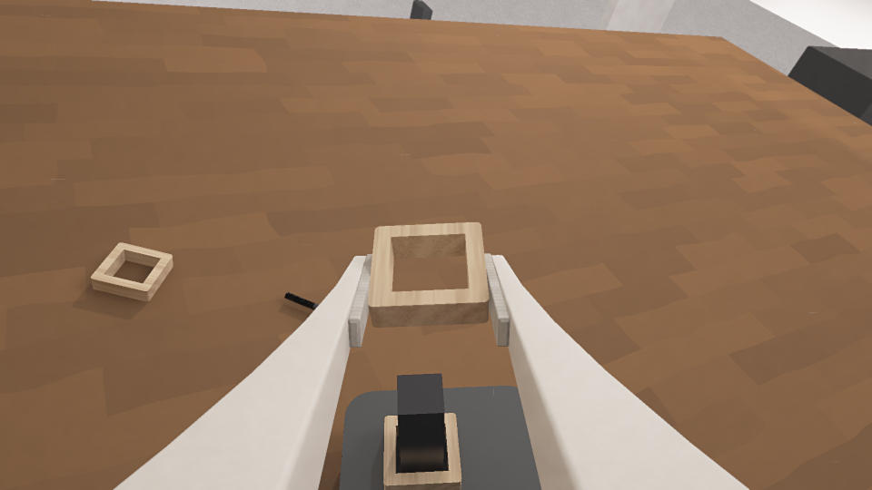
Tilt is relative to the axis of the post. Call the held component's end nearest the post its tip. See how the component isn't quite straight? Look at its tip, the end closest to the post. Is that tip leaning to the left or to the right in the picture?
Right
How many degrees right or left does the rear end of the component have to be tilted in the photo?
3° right.
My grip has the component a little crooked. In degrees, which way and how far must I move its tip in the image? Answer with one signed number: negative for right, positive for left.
3°
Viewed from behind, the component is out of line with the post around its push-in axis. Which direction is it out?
Clockwise
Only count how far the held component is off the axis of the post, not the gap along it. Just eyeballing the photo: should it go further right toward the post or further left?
It should go further left.
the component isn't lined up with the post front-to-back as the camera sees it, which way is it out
forward, toward the camera
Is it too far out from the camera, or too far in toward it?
Too far in toward the camera, 4.8 mm.
